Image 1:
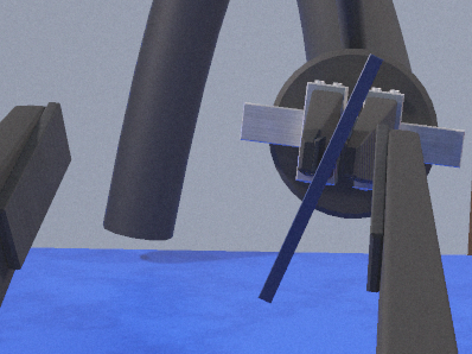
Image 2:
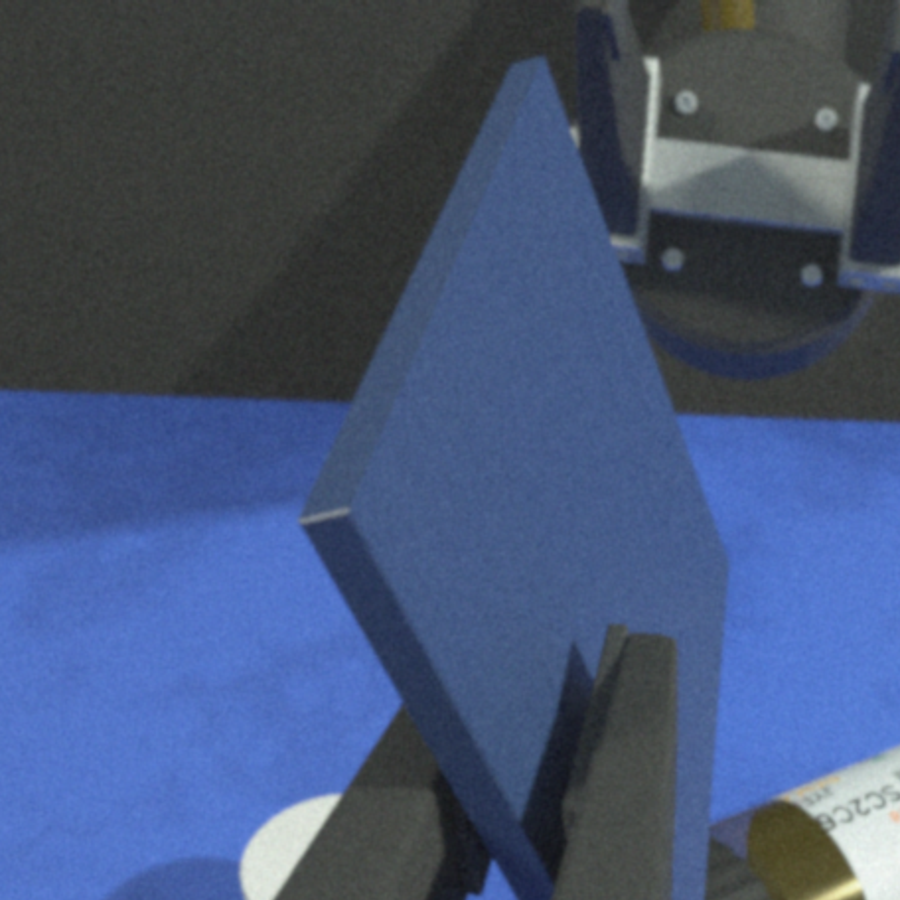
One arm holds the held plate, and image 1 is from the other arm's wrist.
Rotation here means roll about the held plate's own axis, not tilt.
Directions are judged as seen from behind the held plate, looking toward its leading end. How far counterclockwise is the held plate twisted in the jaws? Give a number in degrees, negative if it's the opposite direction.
18
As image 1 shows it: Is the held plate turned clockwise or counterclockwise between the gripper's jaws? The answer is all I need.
clockwise
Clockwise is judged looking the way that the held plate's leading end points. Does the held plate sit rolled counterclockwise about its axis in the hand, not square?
yes
